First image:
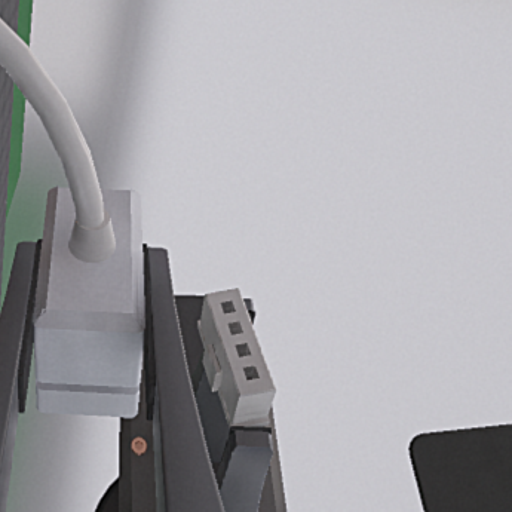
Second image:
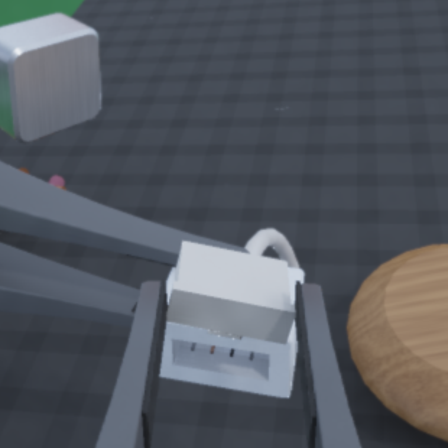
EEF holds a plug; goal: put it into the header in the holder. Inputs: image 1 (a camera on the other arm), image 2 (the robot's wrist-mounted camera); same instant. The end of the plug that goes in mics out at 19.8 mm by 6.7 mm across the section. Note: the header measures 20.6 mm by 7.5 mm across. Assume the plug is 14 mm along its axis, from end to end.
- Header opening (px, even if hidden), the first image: (89, 338)
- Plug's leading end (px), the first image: (239, 338)
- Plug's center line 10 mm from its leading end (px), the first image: (233, 362)
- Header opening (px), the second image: (219, 359)
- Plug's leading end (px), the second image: (231, 264)
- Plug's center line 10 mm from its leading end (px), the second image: (230, 299)
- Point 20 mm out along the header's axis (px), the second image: (197, 441)
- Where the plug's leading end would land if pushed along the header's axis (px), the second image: (233, 257)
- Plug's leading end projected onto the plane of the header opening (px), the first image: (240, 331)
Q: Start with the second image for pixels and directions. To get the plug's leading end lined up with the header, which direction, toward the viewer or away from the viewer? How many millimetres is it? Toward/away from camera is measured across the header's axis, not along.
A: Away, 27.1 mm
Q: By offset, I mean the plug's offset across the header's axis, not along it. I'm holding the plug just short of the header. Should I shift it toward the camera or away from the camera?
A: I should shift it away from the camera.
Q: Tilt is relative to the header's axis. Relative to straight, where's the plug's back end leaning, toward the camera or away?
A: It's leaning toward the camera.
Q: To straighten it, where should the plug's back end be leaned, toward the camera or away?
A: It should be leaned away from the camera.
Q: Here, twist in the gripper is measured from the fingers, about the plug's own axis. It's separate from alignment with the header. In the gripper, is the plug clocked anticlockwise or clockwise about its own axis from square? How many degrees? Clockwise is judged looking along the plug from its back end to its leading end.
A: Clockwise, 13°
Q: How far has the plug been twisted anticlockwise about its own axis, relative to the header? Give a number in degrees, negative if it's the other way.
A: -13
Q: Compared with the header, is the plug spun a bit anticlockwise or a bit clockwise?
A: clockwise
